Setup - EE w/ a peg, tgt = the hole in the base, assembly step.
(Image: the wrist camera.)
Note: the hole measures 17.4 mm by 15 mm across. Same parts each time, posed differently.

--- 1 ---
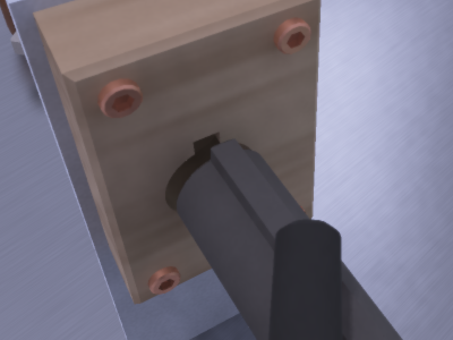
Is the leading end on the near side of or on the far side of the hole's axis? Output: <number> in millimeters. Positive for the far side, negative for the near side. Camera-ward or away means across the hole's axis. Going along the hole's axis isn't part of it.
-2
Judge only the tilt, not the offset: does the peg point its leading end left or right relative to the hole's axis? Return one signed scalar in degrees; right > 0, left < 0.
-3
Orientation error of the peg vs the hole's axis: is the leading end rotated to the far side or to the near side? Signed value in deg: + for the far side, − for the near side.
-2
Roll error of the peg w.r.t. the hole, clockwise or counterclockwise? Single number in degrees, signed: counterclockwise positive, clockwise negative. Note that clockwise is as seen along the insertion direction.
-4
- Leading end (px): (219, 183)
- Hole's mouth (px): (211, 179)
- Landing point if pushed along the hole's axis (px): (211, 169)
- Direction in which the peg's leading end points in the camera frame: [-0.57, -0.60, 0.56]

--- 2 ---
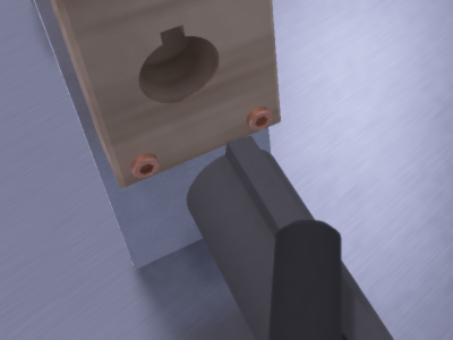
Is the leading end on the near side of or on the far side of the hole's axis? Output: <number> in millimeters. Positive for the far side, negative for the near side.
-2
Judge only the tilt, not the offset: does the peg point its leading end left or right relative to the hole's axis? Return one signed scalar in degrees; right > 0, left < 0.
0
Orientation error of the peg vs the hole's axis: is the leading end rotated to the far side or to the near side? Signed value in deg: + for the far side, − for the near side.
0
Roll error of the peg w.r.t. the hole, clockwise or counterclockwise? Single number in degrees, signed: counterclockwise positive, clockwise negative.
-12
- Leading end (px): (230, 181)
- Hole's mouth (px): (180, 70)
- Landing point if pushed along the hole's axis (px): (166, 71)
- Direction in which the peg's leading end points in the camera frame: [-0.50, -0.60, 0.62]

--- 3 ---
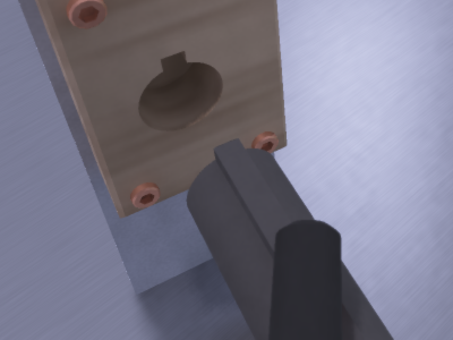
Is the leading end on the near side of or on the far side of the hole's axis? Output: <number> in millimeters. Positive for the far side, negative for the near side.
0
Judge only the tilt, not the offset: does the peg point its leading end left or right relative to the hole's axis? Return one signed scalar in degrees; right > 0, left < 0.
0
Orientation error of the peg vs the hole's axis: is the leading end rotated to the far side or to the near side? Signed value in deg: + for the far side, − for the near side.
0
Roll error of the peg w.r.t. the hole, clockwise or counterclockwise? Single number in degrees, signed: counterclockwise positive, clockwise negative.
0
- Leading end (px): (230, 181)
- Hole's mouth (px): (181, 97)
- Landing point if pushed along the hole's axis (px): (181, 97)
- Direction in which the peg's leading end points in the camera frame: [-0.50, -0.60, 0.62]

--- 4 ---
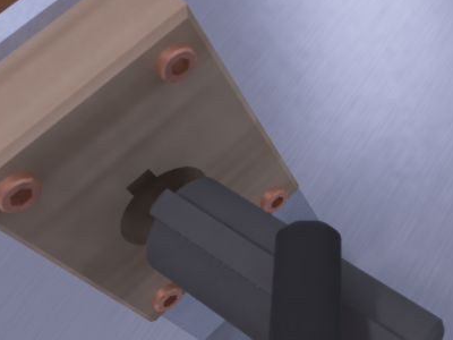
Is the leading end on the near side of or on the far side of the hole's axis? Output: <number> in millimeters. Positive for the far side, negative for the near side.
-3
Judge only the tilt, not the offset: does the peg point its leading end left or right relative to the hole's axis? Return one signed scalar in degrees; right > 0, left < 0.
-15
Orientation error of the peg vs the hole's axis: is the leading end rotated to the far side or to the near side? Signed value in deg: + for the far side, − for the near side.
-4
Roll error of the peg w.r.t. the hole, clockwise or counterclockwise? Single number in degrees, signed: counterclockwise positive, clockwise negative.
2
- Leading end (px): (180, 220)
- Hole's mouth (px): (165, 206)
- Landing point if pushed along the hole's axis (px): (160, 194)
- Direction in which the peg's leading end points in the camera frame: [-0.82, -0.40, 0.40]

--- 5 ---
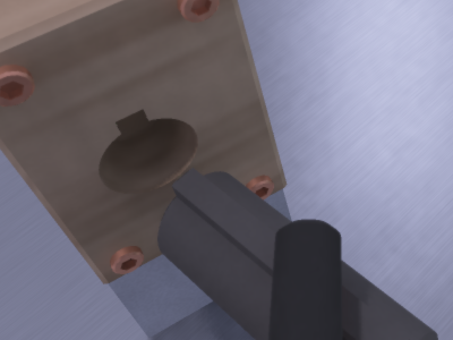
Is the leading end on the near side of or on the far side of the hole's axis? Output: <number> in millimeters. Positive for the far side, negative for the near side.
6
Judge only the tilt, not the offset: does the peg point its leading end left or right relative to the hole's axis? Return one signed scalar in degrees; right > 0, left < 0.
-18
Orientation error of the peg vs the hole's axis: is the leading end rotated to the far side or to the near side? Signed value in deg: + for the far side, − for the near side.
1
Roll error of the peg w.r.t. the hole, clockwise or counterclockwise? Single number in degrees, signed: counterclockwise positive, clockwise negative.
-1
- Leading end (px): (195, 212)
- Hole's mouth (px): (150, 157)
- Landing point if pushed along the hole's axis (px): (175, 173)
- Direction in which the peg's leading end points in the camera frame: [-0.74, -0.43, 0.52]

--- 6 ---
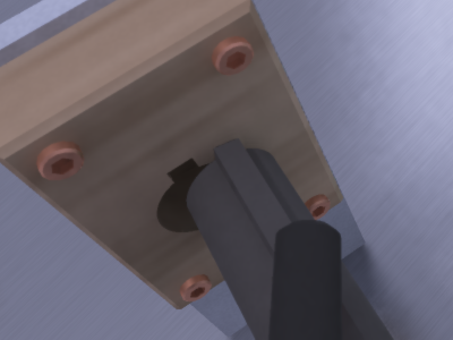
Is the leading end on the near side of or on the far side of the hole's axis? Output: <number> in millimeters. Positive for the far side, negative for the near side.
-1
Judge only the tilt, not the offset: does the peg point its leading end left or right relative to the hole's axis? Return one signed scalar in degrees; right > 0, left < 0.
0
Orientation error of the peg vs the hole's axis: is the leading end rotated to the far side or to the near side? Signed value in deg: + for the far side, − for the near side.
0
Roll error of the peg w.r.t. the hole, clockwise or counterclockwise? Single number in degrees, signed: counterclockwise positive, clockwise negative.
-15
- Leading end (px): (230, 181)
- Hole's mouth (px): (205, 197)
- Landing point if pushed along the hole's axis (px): (230, 180)
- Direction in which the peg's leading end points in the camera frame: [-0.50, -0.60, 0.62]

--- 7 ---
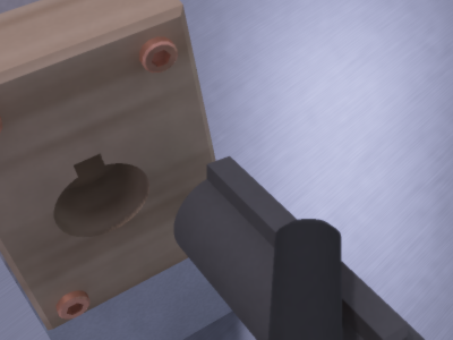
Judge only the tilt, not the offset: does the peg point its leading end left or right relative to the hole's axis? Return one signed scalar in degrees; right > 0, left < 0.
-7
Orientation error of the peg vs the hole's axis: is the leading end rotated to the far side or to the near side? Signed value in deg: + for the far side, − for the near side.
6
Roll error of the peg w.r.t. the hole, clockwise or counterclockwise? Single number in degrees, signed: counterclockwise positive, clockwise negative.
-13
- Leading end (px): (215, 209)
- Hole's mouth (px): (103, 201)
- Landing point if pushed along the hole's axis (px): (183, 160)
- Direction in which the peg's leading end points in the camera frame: [-0.63, -0.41, 0.66]

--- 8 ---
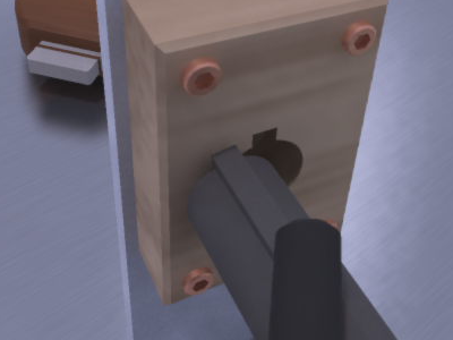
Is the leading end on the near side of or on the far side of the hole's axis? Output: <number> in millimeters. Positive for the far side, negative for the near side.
-2
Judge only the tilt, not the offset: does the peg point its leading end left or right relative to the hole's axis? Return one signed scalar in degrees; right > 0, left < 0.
-1
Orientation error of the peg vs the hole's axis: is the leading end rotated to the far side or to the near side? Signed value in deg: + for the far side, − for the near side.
2
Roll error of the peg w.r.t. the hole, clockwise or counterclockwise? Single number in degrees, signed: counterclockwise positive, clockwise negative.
10
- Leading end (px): (230, 190)
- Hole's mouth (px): (260, 177)
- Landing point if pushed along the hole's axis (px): (229, 188)
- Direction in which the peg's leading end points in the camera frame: [-0.51, -0.54, 0.67]
